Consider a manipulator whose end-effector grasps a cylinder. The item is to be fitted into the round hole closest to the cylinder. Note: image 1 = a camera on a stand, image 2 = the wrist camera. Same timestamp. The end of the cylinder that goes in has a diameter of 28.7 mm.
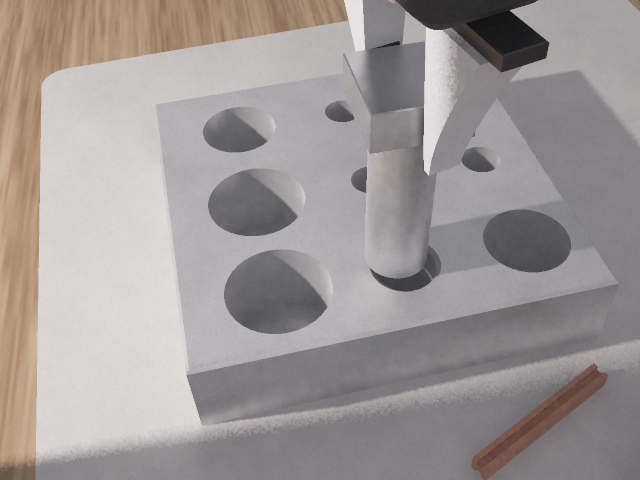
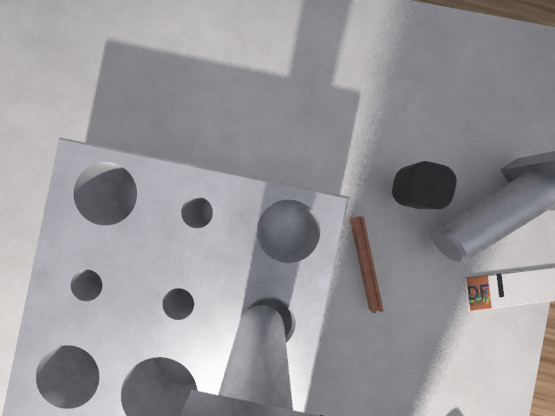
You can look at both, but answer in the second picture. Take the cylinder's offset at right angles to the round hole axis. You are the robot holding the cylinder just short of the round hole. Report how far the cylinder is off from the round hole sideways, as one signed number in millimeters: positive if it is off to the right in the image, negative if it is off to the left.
-5 mm

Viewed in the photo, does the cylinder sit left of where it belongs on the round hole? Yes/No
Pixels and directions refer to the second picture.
Yes

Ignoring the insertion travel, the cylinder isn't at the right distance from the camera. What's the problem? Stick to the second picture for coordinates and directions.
It's too far from the camera.

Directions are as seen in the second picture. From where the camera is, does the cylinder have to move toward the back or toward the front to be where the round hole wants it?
front
